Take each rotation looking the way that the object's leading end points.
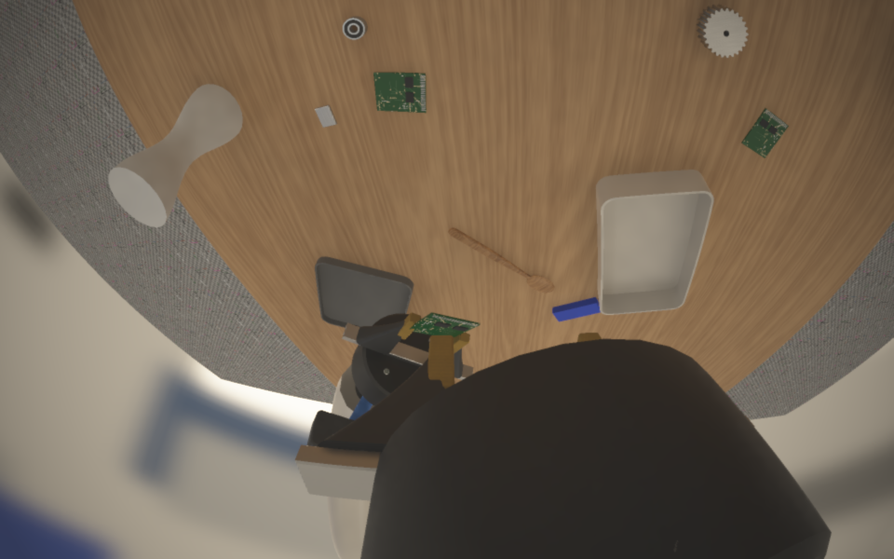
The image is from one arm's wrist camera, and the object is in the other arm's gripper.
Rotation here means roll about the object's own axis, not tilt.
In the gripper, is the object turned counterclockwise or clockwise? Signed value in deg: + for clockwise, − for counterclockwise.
10
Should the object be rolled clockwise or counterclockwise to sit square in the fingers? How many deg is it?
10° counterclockwise
